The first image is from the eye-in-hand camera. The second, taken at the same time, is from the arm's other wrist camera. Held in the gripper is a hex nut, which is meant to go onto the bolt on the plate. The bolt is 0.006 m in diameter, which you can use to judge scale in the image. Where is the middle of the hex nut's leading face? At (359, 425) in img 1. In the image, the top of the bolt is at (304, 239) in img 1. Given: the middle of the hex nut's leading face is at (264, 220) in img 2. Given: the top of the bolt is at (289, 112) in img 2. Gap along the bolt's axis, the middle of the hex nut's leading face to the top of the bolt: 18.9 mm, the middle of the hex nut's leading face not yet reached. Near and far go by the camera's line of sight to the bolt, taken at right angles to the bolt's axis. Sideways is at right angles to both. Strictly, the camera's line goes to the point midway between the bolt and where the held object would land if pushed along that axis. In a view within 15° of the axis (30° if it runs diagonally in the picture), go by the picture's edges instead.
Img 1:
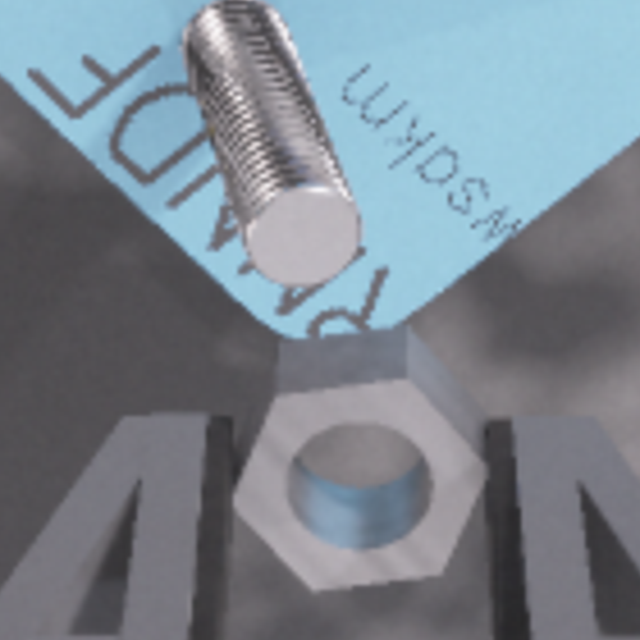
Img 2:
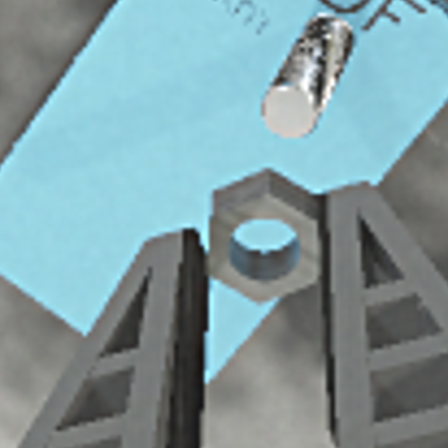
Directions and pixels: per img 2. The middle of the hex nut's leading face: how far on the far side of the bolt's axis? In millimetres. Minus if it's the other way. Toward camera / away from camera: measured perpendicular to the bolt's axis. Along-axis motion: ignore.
1.0
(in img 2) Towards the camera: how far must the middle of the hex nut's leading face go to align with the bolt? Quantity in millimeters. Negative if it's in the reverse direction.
1.0
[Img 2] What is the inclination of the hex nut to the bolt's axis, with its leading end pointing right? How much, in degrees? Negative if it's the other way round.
-13
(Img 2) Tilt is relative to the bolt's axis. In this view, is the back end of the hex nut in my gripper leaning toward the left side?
No
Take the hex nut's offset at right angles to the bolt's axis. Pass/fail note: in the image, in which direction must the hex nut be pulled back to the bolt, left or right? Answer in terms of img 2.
Left
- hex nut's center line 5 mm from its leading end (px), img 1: (359, 485)
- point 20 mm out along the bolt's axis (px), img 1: (391, 481)
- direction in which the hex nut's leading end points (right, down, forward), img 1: [0.01, -0.39, 0.92]
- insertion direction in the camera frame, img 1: [-0.19, -0.47, 0.86]
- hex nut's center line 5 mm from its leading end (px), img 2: (264, 249)
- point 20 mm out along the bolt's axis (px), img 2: (240, 204)
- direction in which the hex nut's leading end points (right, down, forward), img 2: [0.01, -0.39, 0.92]
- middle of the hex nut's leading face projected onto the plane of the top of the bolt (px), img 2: (307, 132)
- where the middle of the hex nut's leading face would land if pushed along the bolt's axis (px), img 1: (280, 200)
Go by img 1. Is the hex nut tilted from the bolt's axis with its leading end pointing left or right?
right
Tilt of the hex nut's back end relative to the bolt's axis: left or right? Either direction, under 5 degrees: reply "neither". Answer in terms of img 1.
left
